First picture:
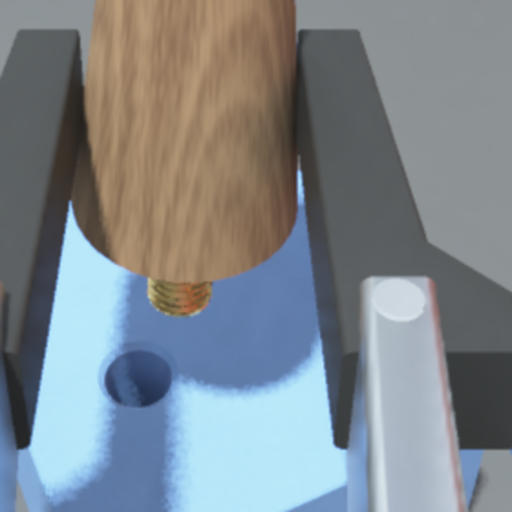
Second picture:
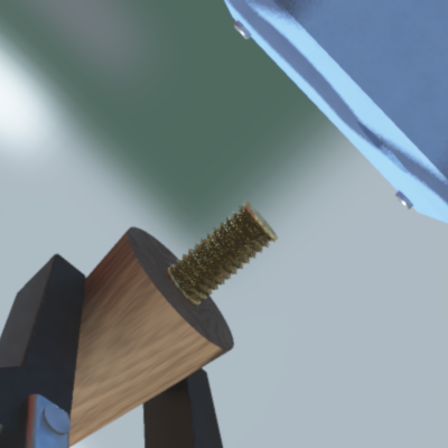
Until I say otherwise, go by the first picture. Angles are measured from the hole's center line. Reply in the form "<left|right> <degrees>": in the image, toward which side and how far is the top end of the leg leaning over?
right 2.9

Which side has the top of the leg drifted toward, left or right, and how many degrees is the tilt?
Right, 2.9°

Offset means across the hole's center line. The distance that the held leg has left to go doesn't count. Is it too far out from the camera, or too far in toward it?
Too far in toward the camera, 3.8 mm.

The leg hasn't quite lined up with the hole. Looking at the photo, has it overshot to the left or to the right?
It has overshot to the right.

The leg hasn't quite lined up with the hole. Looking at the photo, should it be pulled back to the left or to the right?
It should be pulled back to the left.

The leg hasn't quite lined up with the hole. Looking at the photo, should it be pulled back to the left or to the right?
It should be pulled back to the left.
